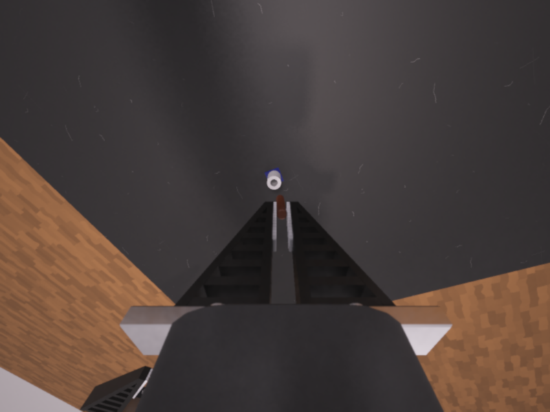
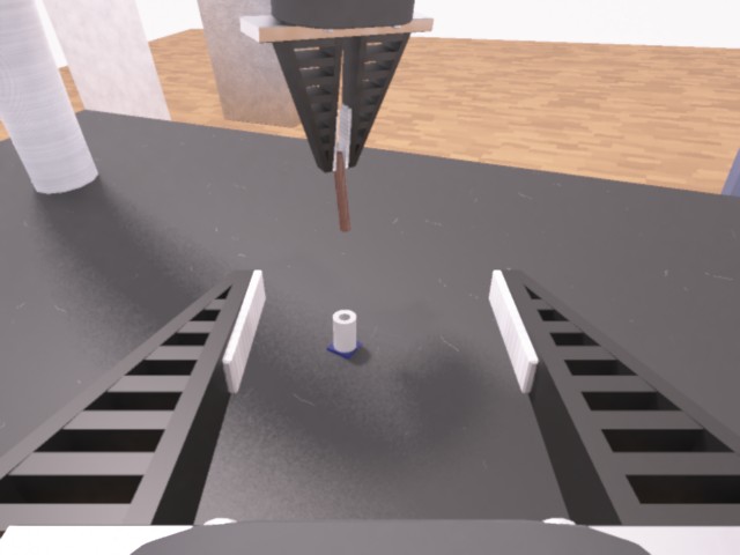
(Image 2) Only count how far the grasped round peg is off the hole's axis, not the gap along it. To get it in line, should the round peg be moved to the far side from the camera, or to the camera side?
To the camera side, 6.9 mm.

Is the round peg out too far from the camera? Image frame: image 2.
Yes

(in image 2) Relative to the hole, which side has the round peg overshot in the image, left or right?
Right

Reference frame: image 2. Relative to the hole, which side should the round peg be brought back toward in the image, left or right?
Left

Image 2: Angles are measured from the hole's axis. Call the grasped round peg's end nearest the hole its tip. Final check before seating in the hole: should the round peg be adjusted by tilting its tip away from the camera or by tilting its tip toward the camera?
It should be adjusted by tilting its tip 9° away from the camera.

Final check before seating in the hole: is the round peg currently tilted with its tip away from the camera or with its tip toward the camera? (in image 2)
It is tilted with its tip 9° toward the camera.

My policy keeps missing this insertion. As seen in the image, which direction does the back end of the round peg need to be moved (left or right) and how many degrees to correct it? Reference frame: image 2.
Right, 5 degrees

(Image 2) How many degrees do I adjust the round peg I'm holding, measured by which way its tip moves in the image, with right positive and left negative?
-5°
